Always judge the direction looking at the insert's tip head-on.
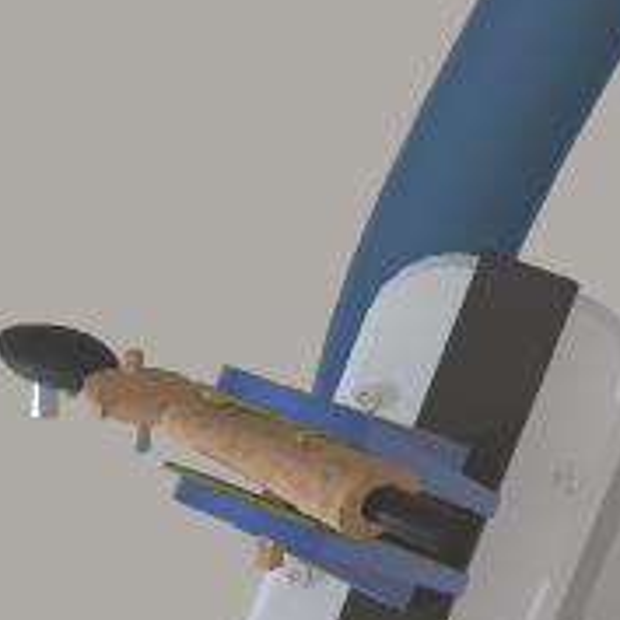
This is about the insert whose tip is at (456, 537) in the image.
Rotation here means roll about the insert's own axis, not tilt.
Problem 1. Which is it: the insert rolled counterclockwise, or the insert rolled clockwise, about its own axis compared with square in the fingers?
counterclockwise
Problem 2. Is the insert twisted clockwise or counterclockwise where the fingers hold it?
counterclockwise
